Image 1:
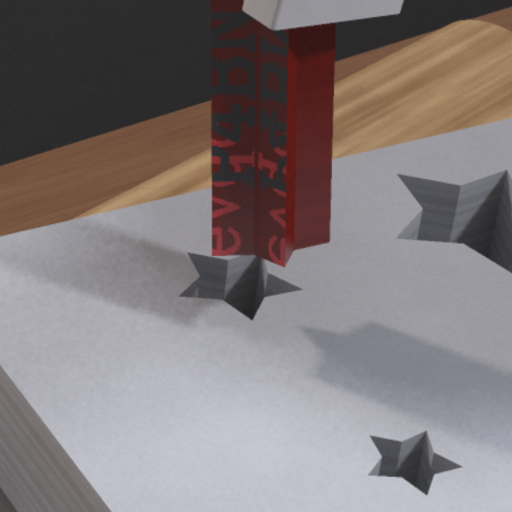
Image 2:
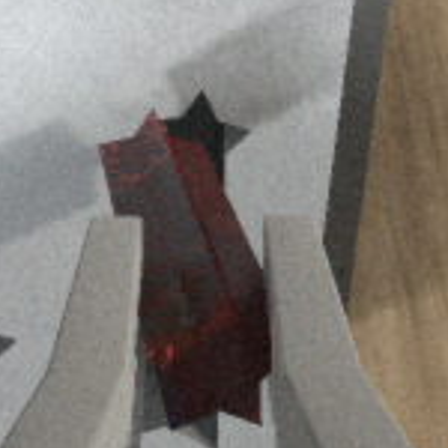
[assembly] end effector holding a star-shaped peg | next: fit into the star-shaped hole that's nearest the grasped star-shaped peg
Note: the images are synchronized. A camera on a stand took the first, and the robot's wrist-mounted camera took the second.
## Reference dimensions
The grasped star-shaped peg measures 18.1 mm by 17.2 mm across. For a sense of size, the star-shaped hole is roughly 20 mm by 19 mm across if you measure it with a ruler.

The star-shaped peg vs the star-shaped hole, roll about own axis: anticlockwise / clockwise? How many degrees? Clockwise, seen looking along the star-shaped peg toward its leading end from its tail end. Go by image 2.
2° anticlockwise
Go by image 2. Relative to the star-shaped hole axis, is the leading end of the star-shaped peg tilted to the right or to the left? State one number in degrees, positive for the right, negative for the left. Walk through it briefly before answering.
Leading end at (149,159)
50 mm back along its center line: (205,326)
If it were straight, that would be at (132,322)
The difference has a component of 73.9 px to the right
At about 7.98 px/mm, that's 73.9 / 7.98 = 9.3 mm
Its tail end leans asin(9.3 / 50) = 11° that way, so its leading end points to the left
Answer: -11
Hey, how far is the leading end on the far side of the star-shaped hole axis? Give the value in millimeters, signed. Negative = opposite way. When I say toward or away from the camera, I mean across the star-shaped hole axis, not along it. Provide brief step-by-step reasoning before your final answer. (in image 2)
Image 2: leading end at (149,159), star-shaped hole at (197,142)
Image 1: leading end at (265,241), star-shaped hole at (236,280)
Let g be the gap along the axis, d the offset away from image 2's camera, and s the offset to the right in image 2
s ≈ -8.3 mm
In image 2 it looks 2.8 mm out along the axis: 0.38 g + 0.92 d + 0.05 s = 2.8
In image 1 it looks 6.4 mm out along the axis: 0.82 g + 0.35 d + 0.45 s = 6.4
Solving: g = 13.2 mm, d = -2.0 mm
Answer: -2.0
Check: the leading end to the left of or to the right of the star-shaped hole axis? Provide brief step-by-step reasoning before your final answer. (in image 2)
Leading end at (149,159), star-shaped hole at (197,142)
Gap along the axis ≈ 13.1 mm
Pushed straight in, it lands at (152,130)
Its miss has a component of 44.9 px to the left
Scale that way ≈ 5.44 px/mm
Offset = 44.9 / 5.44 = 8.3 mm
Answer: left
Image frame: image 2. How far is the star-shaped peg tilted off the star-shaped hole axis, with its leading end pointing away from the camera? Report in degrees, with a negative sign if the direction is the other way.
-1
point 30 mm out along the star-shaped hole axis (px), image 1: (256,113)
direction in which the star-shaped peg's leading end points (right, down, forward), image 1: [-0.02, 0.91, 0.42]
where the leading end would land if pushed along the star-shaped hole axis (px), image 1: (256,312)
